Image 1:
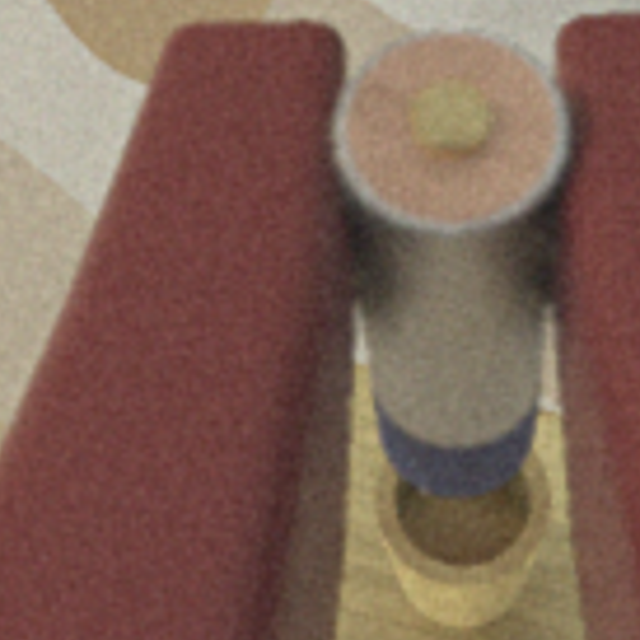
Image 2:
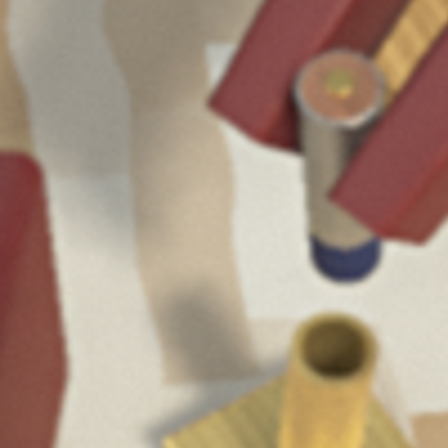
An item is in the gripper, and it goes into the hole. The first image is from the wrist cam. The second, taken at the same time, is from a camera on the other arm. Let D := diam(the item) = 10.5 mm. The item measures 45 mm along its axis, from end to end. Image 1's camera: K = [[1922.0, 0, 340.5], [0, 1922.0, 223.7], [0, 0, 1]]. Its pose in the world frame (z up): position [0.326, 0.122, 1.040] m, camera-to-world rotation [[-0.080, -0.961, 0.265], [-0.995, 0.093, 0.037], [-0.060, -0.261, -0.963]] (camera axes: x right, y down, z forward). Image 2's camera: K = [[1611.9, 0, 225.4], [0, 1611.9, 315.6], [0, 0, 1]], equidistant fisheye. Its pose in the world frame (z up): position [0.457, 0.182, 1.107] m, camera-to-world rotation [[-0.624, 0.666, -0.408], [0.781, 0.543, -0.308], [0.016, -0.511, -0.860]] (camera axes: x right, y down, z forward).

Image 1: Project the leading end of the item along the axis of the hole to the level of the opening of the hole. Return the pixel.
[457, 482]

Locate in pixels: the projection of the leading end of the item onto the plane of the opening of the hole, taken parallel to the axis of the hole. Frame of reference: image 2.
[330, 355]

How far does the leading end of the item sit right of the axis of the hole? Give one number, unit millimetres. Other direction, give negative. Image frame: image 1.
-0.4

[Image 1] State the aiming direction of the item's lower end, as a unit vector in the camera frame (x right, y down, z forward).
[0.06, 0.40, 0.92]

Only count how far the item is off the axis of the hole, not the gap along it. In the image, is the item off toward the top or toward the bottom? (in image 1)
Top

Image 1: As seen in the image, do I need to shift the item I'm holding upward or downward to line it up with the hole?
downward

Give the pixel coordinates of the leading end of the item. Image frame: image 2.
[345, 253]

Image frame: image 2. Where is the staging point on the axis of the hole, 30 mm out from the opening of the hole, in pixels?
[349, 245]

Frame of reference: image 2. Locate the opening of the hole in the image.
[334, 349]

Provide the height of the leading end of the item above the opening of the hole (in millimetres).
29.9

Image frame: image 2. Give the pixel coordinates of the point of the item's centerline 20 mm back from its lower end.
[343, 184]

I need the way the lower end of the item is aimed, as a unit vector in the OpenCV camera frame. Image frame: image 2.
[0.08, 0.42, 0.91]

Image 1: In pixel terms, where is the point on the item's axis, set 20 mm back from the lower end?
[454, 314]

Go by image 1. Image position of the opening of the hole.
[462, 498]

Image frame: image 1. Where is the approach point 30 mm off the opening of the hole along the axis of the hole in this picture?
[462, 441]

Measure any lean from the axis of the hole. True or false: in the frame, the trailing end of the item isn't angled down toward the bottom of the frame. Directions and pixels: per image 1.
True

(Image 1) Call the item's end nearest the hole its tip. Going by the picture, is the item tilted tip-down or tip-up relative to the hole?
tip-down

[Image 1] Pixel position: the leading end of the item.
[456, 422]
